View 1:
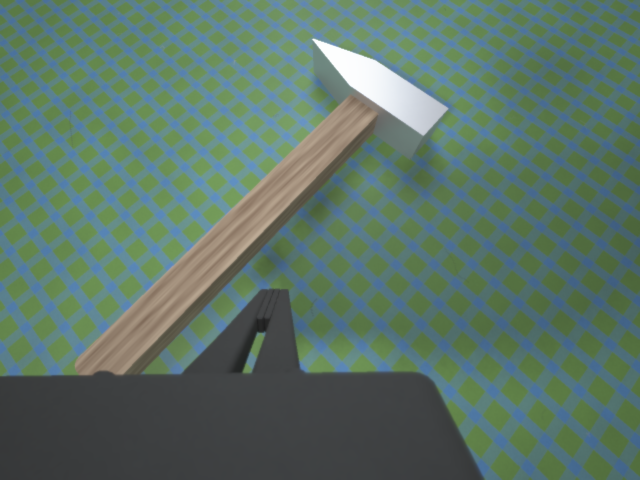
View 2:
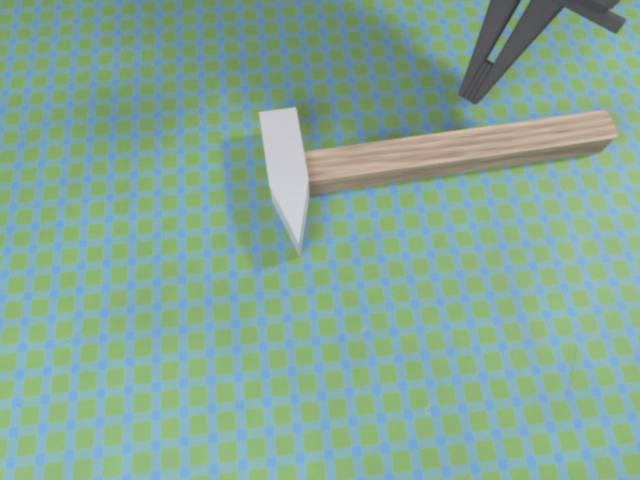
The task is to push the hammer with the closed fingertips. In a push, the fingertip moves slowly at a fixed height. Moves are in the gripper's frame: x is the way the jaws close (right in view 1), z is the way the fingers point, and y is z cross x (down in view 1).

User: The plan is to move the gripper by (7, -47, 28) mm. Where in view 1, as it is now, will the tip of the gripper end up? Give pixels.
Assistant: (292, 185)

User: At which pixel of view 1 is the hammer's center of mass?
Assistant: (364, 116)

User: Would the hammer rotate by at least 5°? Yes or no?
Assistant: Yes

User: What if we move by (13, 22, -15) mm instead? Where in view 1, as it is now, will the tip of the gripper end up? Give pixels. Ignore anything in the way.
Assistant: (303, 358)
